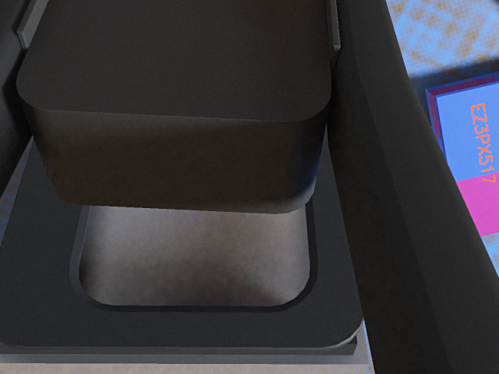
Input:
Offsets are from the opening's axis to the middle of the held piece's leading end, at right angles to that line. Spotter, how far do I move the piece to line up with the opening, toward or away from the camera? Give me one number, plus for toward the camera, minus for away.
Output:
-4.2 mm
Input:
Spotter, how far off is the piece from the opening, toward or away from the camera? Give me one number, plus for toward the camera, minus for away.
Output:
+4.2 mm
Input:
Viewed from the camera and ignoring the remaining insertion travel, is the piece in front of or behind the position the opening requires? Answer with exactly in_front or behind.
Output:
in_front
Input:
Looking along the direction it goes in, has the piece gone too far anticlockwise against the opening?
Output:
No
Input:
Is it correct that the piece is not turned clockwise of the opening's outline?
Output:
No
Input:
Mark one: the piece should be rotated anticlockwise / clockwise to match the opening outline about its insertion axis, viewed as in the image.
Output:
anticlockwise
